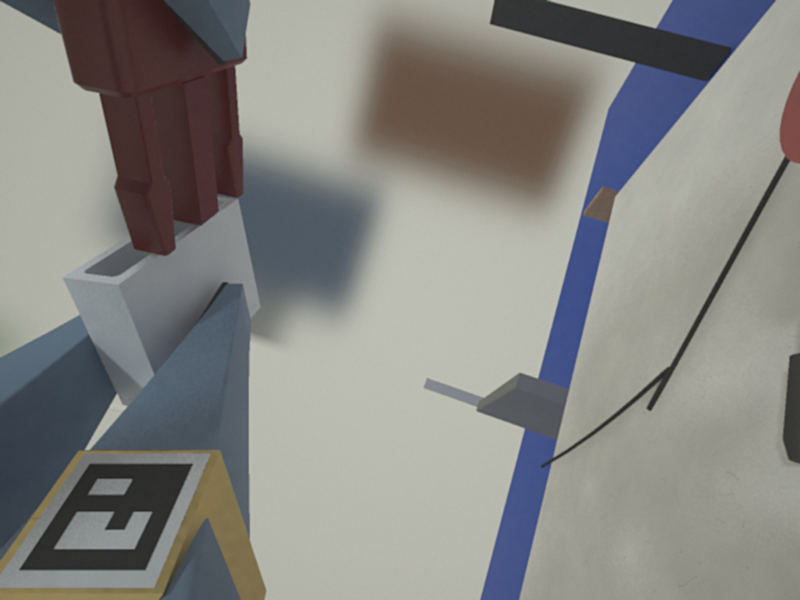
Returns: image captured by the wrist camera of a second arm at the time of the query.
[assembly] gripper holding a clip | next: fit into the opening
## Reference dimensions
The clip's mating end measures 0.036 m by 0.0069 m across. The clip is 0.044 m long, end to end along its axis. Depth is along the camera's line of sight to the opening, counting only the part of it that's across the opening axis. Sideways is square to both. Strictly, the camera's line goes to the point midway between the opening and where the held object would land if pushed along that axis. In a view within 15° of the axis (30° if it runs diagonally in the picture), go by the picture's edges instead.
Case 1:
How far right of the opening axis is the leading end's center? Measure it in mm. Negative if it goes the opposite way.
7
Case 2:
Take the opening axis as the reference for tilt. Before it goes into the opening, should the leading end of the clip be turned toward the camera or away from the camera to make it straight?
toward
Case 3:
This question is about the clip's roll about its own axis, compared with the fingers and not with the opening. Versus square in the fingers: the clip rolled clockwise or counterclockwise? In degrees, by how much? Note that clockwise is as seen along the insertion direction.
2.8° counterclockwise
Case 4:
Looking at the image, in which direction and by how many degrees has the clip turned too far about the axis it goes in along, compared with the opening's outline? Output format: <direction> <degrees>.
counterclockwise 2.9
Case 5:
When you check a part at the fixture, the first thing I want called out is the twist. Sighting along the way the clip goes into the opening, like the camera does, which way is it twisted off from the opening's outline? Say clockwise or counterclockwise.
counterclockwise
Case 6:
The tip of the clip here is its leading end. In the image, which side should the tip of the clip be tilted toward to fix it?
Right
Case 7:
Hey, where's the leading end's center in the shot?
(195, 217)
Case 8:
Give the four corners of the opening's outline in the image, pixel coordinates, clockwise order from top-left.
(80, 273), (198, 198), (226, 201), (116, 277)
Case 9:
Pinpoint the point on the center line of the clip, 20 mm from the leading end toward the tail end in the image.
(183, 121)
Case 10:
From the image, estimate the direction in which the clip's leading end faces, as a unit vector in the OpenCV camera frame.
[-0.14, 0.80, 0.58]
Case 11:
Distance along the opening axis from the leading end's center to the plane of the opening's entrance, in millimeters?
1 mm
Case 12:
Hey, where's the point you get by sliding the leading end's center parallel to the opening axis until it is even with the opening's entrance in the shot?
(197, 223)
